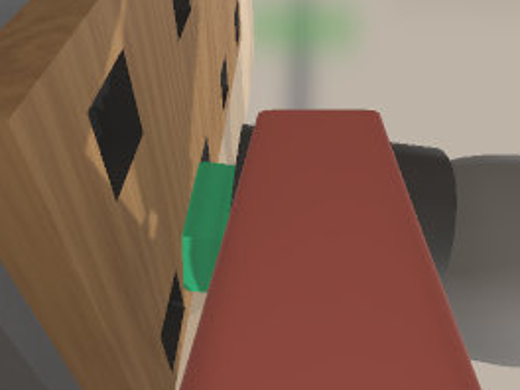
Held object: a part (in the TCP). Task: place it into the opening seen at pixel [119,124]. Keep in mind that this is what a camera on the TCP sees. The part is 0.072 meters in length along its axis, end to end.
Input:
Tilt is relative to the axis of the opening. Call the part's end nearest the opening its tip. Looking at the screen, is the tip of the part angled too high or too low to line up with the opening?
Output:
Too high
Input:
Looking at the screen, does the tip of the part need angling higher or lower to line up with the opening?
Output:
Lower
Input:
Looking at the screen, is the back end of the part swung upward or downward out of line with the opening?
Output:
downward
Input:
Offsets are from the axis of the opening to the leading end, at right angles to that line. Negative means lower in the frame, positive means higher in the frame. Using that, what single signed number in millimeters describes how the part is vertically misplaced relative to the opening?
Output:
-15.0 mm
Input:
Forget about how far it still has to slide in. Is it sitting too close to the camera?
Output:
No
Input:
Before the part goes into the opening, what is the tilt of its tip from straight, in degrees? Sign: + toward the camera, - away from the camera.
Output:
+4°
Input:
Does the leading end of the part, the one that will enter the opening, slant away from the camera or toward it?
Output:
toward
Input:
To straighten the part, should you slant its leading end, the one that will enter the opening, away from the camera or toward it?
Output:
away
